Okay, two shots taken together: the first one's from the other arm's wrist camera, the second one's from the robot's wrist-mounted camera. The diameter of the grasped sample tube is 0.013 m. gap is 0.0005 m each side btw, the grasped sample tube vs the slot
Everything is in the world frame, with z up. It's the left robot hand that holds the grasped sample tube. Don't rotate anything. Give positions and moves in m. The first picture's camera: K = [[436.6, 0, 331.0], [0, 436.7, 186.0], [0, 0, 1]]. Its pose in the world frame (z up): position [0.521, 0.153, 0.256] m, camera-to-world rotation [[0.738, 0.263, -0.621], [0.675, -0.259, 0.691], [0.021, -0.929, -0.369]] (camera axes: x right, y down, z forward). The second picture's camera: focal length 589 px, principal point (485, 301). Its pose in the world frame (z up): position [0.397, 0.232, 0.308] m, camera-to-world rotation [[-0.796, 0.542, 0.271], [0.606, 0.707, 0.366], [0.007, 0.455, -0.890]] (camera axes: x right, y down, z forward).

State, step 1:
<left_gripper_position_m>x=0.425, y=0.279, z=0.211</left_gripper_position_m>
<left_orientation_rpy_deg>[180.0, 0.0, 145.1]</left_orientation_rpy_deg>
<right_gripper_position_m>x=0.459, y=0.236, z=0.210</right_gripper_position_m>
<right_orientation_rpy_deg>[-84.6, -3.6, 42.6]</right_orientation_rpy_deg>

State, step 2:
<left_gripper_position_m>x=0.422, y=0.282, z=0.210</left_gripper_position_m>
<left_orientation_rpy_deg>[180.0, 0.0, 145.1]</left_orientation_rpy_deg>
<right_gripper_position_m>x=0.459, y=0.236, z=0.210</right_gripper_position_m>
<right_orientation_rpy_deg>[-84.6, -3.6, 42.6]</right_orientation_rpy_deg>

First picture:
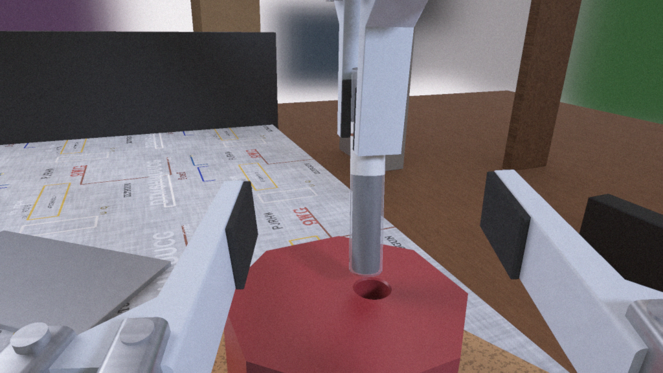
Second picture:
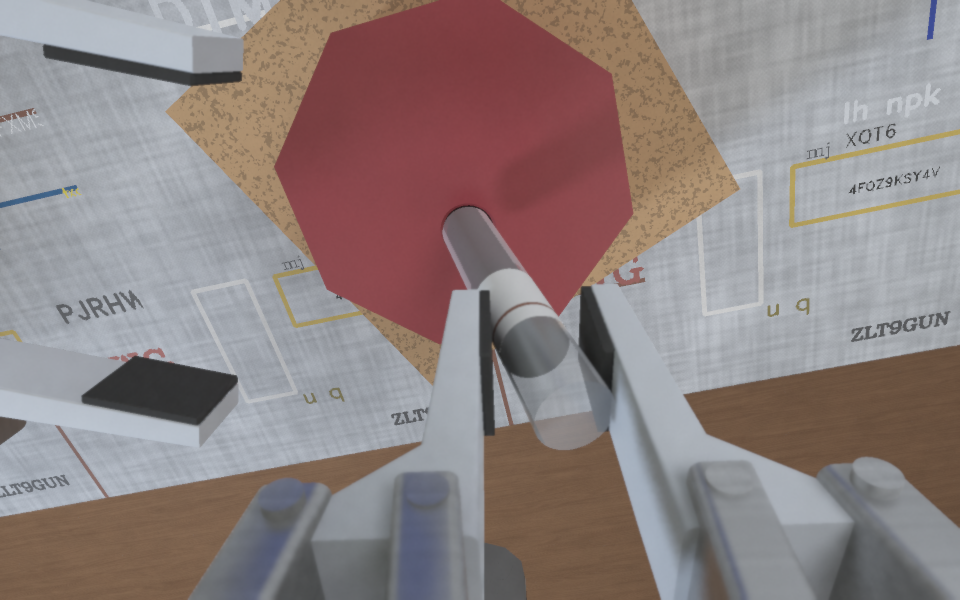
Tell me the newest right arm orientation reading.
[-84.6, -3.6, 42.6]
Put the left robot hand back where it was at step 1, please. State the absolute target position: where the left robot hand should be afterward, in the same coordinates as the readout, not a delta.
x=0.425, y=0.279, z=0.211
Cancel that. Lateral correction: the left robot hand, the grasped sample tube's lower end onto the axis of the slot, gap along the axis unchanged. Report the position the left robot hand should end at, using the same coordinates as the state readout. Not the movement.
x=0.424, y=0.285, z=0.210
